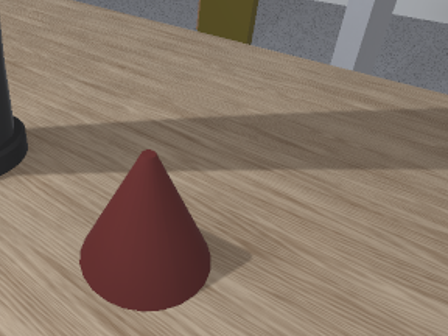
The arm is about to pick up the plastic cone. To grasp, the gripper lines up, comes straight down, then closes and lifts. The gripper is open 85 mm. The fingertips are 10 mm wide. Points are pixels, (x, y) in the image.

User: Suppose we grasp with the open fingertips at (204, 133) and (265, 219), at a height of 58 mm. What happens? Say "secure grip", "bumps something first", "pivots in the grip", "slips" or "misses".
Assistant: misses
